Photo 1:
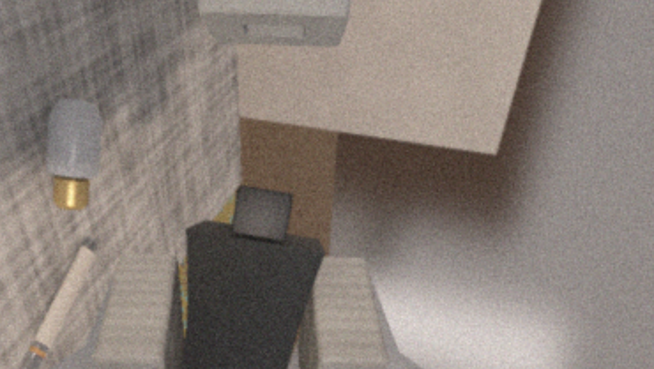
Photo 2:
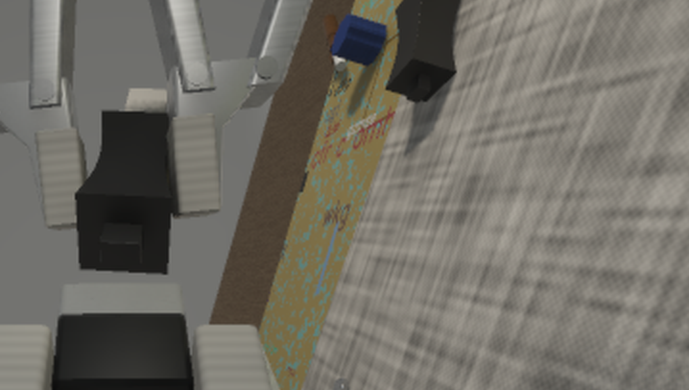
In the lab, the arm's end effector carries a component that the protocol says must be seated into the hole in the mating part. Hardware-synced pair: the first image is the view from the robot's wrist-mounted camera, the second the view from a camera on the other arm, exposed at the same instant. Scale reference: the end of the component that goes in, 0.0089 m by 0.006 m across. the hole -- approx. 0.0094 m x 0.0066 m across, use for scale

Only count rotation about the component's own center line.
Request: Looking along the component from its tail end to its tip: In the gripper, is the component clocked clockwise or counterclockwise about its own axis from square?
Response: Counterclockwise
